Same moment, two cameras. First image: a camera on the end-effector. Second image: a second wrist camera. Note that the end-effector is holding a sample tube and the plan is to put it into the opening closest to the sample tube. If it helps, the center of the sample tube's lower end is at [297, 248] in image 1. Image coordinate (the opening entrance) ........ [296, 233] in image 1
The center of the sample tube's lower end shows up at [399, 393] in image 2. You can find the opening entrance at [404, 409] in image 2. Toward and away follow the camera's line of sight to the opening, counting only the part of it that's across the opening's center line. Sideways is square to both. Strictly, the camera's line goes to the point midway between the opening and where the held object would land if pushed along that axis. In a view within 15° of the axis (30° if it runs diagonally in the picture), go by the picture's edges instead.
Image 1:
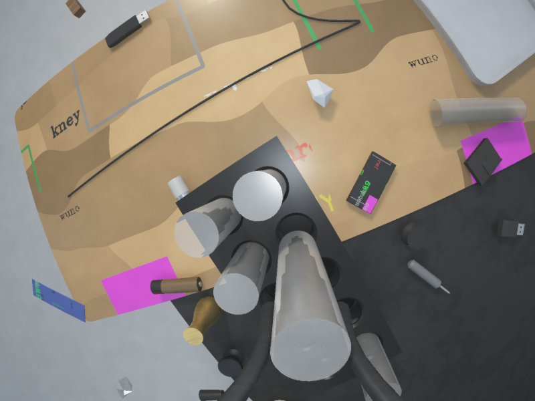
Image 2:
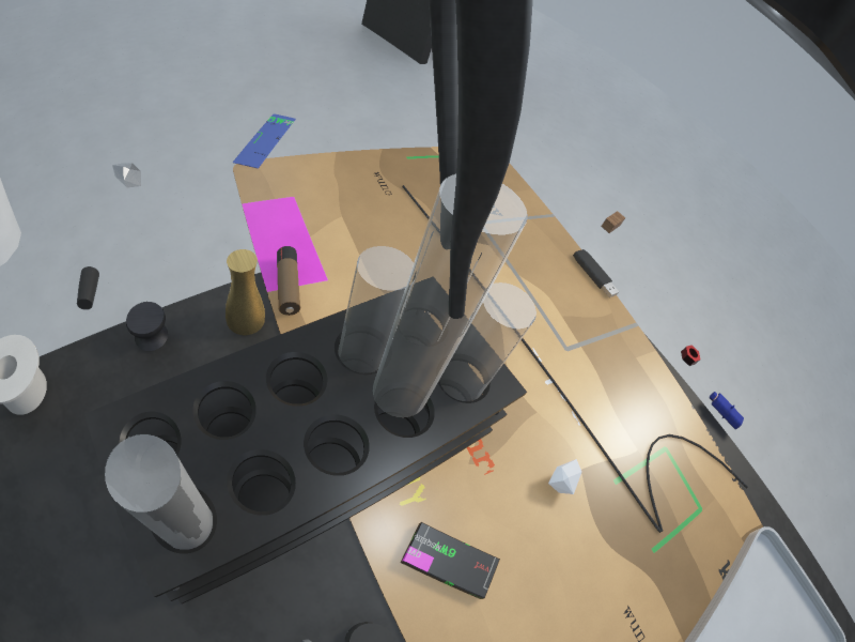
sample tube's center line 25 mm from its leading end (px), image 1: [299, 261]
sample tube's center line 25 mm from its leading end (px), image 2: [412, 364]
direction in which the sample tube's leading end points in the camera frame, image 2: [-0.24, 0.57, 0.79]
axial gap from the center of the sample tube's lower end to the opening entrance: 17 mm
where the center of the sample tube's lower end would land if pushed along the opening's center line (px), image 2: [392, 409]
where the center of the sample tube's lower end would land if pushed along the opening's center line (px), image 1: [297, 242]
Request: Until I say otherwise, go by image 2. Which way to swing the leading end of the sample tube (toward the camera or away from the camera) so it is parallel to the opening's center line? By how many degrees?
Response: 2° toward
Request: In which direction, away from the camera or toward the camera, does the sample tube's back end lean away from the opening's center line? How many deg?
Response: 2° toward
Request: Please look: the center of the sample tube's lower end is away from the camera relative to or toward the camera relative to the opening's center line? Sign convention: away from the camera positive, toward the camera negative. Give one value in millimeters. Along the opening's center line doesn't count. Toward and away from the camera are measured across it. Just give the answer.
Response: -3
